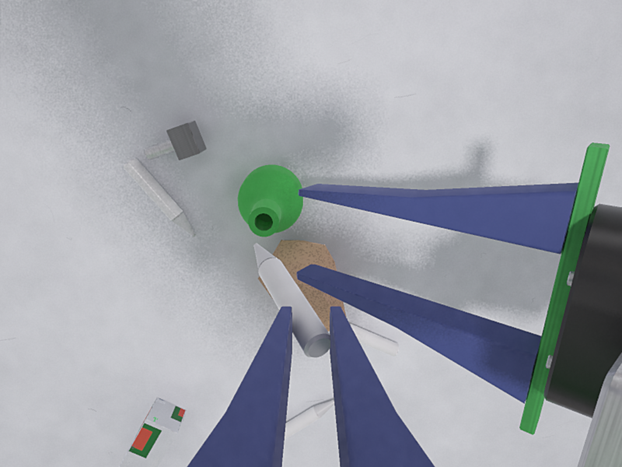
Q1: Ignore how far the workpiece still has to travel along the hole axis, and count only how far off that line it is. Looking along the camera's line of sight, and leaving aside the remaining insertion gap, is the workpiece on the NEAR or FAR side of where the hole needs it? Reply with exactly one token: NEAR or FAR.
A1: NEAR
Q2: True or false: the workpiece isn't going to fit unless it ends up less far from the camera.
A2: False
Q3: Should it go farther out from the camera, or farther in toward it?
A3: Farther out from the camera, 5.7 mm.
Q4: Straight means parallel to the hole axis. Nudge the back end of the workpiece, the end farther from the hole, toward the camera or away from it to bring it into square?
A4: Toward the camera
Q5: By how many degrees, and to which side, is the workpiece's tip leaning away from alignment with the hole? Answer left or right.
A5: 27 degrees, left
